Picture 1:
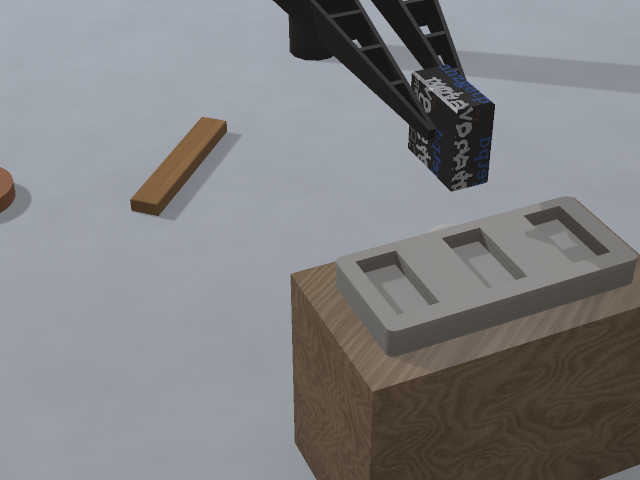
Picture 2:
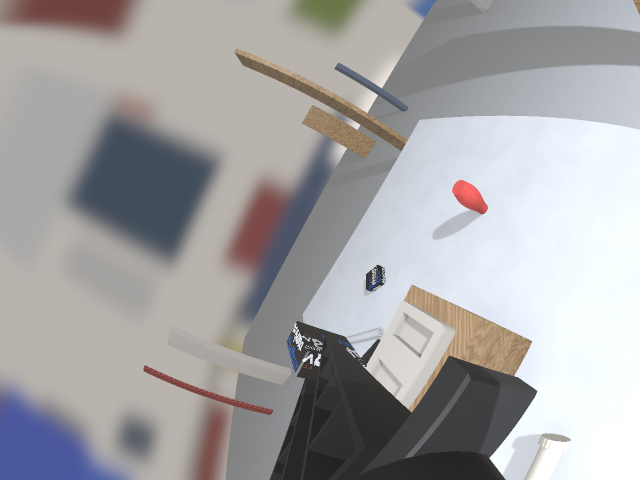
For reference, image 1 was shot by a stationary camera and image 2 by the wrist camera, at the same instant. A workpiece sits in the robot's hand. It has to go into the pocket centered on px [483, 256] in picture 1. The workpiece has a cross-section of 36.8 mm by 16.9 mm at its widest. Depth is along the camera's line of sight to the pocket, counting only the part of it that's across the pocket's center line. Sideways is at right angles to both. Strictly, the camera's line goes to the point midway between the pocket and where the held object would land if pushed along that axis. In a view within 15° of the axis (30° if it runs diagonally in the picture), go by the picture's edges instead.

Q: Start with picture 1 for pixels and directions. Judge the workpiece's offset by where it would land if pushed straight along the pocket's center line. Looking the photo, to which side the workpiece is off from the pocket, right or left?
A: Left

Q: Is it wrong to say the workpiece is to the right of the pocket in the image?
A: Yes

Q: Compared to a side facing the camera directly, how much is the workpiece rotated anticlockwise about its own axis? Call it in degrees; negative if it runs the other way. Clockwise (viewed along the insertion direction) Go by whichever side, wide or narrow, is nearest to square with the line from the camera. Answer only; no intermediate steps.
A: 31
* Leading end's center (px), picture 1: (446, 166)
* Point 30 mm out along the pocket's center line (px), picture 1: (489, 199)
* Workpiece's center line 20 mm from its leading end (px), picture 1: (449, 124)
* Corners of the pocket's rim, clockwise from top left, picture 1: (441, 238), (479, 227), (527, 276), (487, 288)
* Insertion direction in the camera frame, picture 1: [0.00, 0.81, 0.58]
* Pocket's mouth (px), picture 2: (383, 380)
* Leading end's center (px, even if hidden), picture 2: (350, 361)
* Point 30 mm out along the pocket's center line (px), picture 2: (351, 374)
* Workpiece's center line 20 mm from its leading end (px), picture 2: (322, 353)
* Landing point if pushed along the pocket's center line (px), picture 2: (400, 371)
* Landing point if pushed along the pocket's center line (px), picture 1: (440, 252)

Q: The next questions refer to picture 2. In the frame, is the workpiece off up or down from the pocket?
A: up

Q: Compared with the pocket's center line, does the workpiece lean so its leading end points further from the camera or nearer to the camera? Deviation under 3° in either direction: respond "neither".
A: neither
